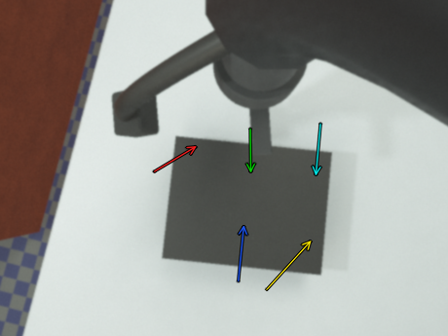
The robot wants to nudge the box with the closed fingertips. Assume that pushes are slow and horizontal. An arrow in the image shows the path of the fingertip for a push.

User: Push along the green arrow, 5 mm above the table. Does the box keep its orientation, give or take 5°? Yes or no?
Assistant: Yes
